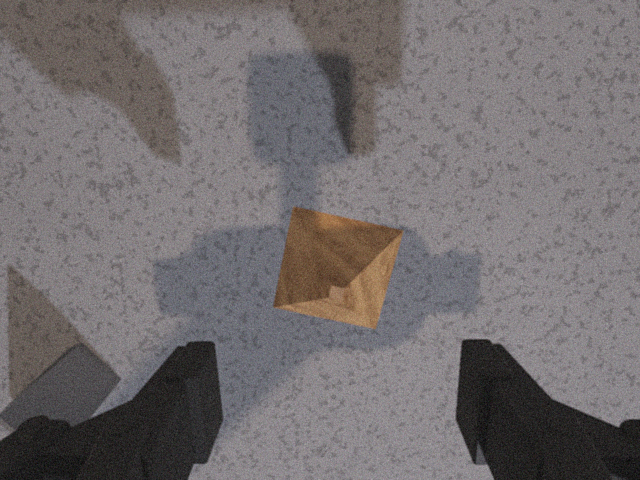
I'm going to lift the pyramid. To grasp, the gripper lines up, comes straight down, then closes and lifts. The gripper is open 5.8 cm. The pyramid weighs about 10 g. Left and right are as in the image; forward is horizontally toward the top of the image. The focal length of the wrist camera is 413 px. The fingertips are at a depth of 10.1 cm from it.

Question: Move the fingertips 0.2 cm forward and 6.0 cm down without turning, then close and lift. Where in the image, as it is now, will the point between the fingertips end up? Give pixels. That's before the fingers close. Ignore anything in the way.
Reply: (336, 280)

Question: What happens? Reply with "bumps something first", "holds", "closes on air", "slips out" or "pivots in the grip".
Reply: slips out

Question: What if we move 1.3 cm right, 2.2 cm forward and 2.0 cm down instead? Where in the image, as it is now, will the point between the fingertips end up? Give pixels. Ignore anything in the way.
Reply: (384, 268)
